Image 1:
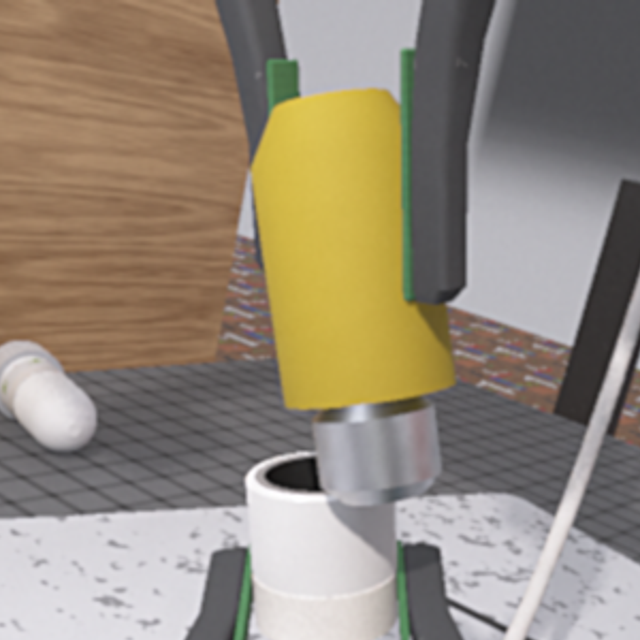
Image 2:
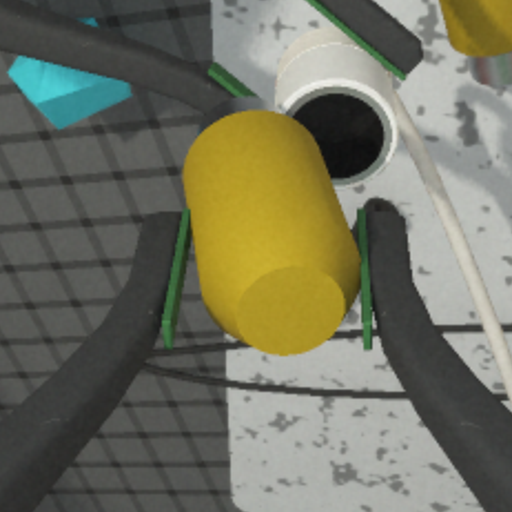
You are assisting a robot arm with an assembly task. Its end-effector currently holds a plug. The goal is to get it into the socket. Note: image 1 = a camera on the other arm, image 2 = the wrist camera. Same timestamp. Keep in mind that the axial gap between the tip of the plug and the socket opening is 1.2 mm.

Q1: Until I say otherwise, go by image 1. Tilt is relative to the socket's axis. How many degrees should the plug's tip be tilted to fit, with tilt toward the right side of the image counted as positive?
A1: -6°
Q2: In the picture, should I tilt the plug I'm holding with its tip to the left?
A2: Yes
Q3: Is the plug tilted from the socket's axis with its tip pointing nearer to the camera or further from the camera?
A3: nearer
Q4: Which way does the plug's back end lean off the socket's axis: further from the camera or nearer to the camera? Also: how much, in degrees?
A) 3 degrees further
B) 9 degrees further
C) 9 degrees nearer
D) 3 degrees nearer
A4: B
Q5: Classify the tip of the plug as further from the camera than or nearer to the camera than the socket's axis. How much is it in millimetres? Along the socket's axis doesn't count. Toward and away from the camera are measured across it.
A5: nearer, 14 mm
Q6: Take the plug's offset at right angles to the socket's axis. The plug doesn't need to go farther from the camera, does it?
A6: Yes, it does.
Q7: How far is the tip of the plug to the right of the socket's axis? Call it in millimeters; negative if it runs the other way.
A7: +9
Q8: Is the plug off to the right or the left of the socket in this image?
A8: The right
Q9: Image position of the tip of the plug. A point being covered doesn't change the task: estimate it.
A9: (383, 495)
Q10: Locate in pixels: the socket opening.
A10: (320, 473)
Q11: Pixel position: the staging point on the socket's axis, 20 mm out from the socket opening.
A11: (315, 340)
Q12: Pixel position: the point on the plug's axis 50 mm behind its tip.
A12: (333, 114)
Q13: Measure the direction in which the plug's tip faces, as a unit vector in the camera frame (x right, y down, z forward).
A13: [0.14, 0.97, 0.19]
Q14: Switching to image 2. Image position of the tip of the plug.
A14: (242, 132)
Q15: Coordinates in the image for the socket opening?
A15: (335, 137)
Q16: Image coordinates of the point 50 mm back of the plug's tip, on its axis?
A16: (288, 304)
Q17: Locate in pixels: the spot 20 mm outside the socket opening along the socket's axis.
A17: (337, 196)
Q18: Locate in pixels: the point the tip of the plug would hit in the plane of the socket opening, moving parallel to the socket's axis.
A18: (242, 129)
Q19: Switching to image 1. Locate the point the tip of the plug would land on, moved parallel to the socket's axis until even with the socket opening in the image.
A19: (383, 503)
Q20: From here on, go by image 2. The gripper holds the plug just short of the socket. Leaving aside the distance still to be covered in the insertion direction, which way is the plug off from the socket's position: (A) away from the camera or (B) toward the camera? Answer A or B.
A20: B
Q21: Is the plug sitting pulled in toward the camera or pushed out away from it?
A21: Pulled in toward the camera, 1 mm.
